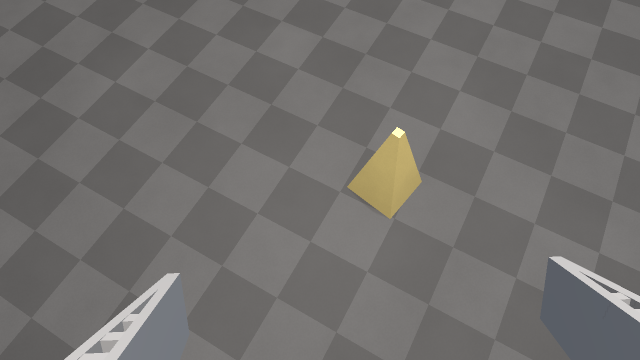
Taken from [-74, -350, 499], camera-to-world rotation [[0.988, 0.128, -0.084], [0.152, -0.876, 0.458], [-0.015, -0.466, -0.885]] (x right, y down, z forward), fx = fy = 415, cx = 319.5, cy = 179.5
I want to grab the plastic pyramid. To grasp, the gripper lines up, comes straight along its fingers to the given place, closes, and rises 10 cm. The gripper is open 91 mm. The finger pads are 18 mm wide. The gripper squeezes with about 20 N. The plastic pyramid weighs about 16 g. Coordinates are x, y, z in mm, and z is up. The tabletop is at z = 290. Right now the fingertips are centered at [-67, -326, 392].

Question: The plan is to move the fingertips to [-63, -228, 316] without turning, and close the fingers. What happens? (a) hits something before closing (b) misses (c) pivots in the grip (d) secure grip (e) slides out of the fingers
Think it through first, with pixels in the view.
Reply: Open fingertips: [292, 144] and [466, 137]
Their height above the table: 26 mm
Way in: clear.
The fingers overlap it by 28 mm from their tips.
Width at the pads: 23 mm
Once gripped, the pads press on it about 25° from head-on.
Weight: about 16 g
Center of mass: [387, 171]
The pads can hold that.
Answer: d
